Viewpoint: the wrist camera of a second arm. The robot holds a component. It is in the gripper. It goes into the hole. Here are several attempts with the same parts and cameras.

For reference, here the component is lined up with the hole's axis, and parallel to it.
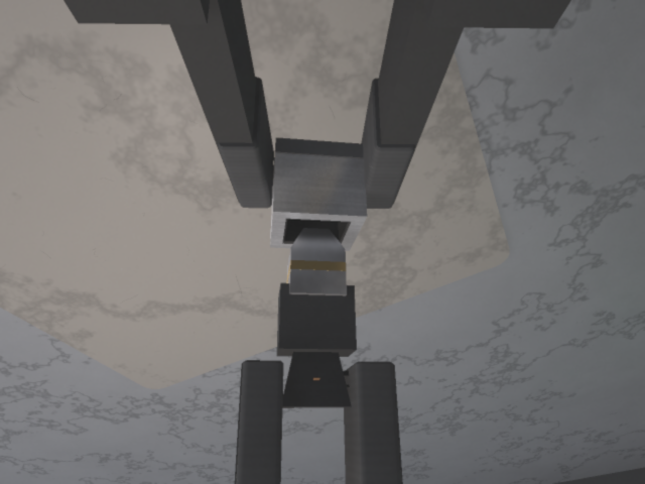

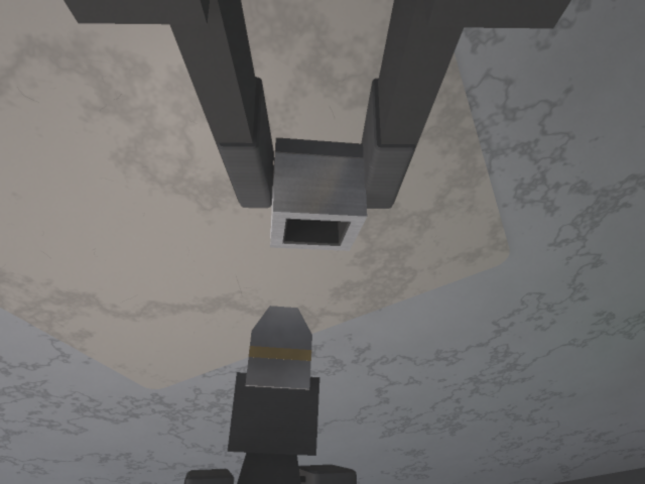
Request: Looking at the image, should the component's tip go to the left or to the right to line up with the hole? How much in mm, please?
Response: right, 8.6 mm

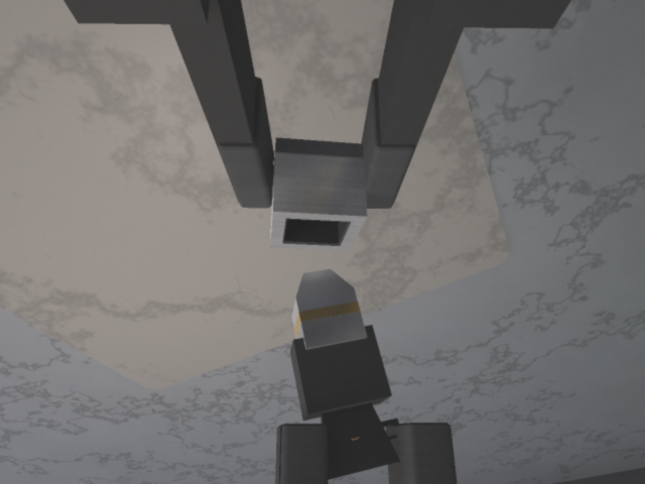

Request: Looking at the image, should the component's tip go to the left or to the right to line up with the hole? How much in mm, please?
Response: left, 0.1 mm

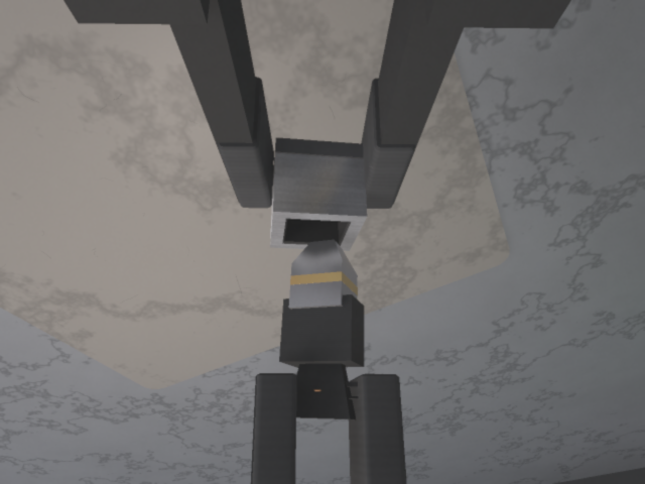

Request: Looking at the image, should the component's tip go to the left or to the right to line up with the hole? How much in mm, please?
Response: left, 3.4 mm

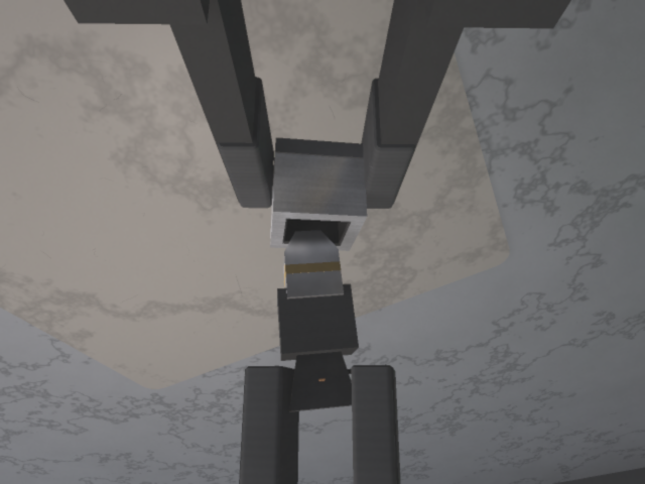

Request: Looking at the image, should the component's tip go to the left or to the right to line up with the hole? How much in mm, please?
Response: right, 2.3 mm

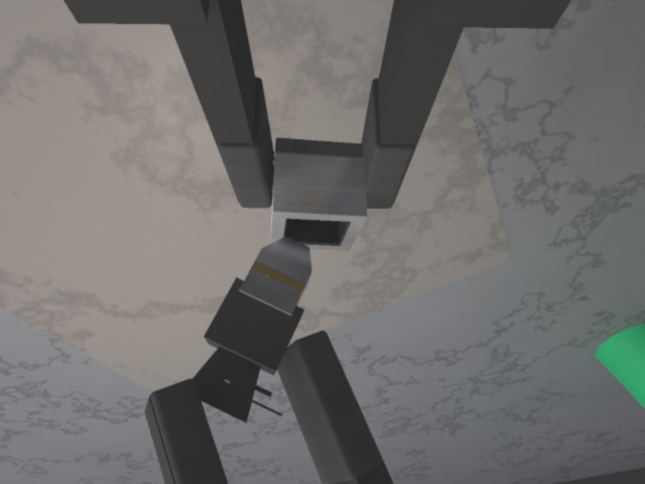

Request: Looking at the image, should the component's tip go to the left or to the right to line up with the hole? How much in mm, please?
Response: right, 5.3 mm

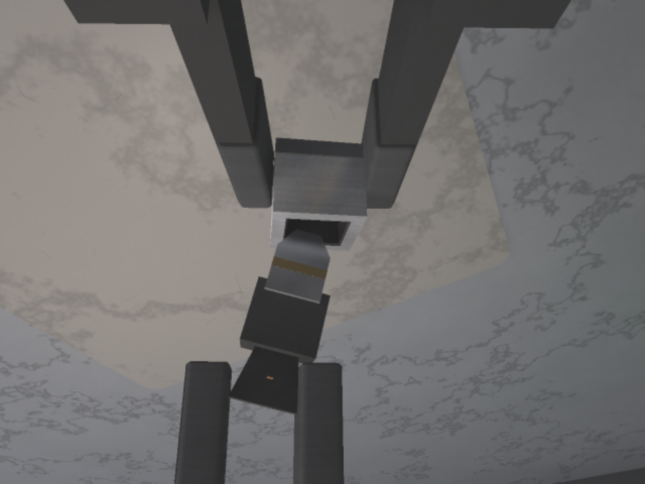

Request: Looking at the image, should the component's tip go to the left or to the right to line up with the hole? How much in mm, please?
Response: right, 2.2 mm
